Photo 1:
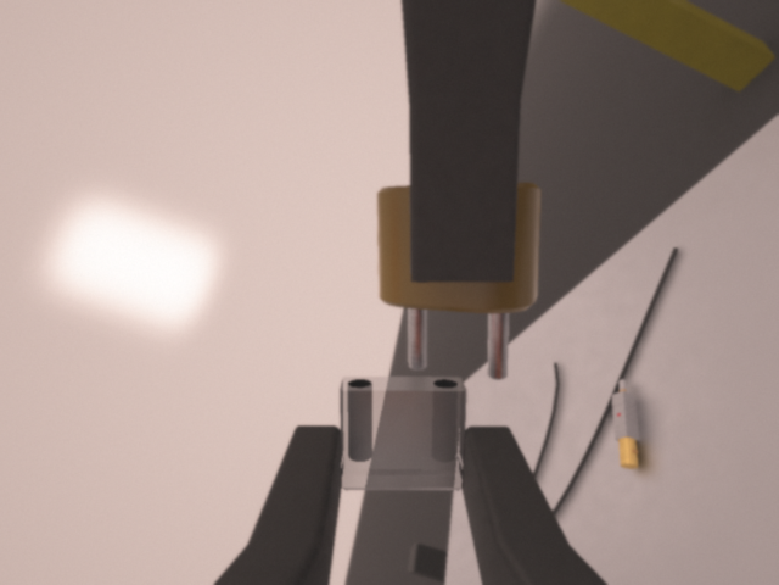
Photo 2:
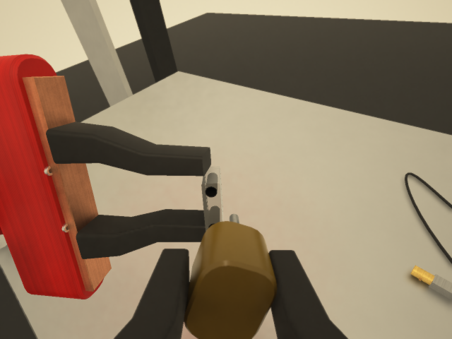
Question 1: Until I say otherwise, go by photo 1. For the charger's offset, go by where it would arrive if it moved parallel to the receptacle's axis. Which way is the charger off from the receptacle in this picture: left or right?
right

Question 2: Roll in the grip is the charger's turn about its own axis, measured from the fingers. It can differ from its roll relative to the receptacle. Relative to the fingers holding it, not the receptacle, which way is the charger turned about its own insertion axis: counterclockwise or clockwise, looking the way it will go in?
Clockwise

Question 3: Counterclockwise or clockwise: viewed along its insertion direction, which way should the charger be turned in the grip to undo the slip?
It should be turned counterclockwise in the grip.

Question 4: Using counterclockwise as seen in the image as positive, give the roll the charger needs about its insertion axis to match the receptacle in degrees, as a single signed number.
22

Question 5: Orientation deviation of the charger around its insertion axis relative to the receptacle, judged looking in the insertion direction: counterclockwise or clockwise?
clockwise

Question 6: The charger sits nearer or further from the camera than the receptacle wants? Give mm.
Further, 7.3 mm.

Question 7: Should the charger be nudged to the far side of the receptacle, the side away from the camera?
No

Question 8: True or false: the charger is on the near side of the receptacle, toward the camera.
False
